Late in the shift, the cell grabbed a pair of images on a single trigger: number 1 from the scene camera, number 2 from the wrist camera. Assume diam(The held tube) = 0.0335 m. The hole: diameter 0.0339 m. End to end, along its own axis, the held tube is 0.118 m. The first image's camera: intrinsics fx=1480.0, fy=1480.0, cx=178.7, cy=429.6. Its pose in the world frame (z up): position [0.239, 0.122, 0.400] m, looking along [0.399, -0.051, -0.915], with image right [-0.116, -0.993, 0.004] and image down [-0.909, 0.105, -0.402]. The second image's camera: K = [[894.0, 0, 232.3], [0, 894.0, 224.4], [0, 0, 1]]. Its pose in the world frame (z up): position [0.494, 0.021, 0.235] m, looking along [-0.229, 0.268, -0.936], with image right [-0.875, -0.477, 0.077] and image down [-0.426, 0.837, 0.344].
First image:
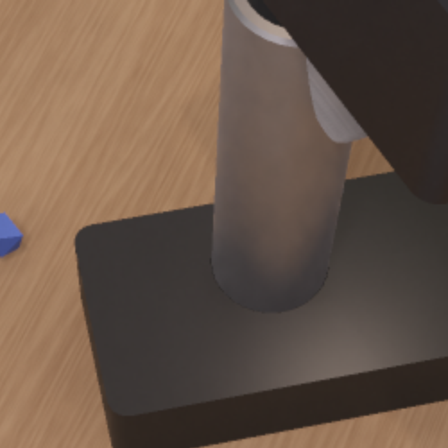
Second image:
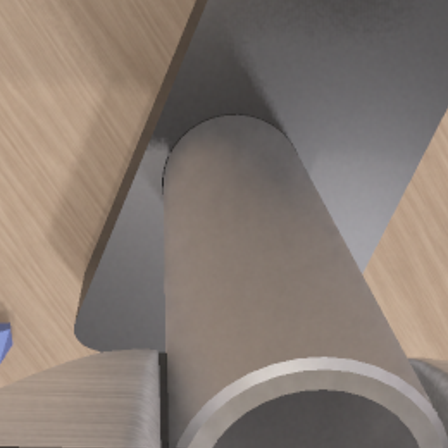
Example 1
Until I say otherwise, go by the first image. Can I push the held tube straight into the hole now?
Yes. It's lined up and straight, so guide it straight in.
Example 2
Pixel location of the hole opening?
(269, 260)
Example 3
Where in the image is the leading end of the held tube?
(269, 261)
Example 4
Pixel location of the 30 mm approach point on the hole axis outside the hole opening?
(276, 203)
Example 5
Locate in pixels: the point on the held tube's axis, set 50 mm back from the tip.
(281, 161)
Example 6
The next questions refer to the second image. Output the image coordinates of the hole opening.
(233, 183)
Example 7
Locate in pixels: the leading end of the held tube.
(233, 183)
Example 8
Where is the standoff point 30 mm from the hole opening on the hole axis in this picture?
(244, 226)
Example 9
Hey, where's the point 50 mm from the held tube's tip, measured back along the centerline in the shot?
(254, 264)
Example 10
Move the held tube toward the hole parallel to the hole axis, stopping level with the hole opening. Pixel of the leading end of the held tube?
(233, 183)
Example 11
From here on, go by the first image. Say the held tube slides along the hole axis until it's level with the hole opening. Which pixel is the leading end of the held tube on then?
(269, 261)
